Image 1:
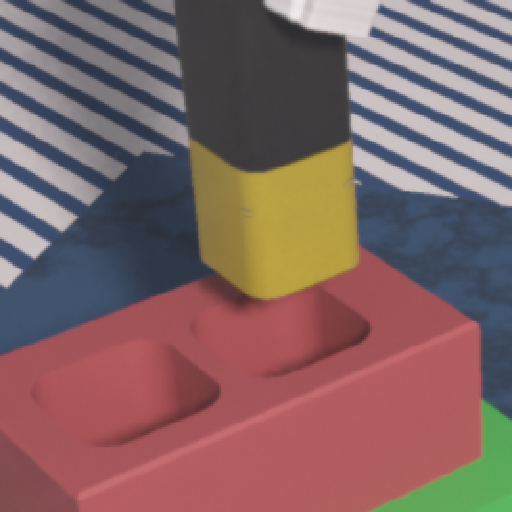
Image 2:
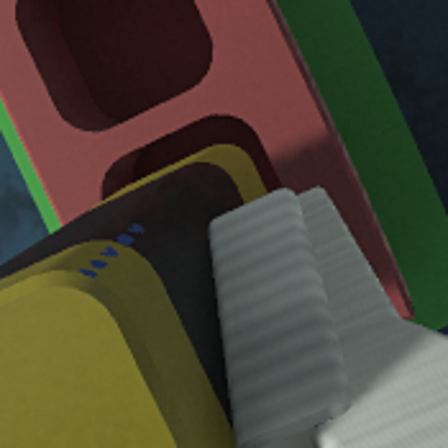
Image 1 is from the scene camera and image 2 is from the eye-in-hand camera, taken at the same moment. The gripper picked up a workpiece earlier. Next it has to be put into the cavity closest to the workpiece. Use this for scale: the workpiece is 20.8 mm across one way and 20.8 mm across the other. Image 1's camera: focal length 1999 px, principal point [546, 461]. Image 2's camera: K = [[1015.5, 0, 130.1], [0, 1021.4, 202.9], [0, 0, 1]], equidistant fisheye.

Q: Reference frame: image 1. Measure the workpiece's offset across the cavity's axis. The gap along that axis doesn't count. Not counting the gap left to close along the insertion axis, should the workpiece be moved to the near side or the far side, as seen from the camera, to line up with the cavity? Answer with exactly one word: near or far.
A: near
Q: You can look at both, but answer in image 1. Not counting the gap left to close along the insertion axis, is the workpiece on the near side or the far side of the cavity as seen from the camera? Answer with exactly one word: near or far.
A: far
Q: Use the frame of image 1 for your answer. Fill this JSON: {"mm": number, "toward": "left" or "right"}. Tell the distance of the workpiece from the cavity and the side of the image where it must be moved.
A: {"mm": 0.9, "toward": "left"}
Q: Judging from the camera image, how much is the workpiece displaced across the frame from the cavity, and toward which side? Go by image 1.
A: 0.9 mm toward the right
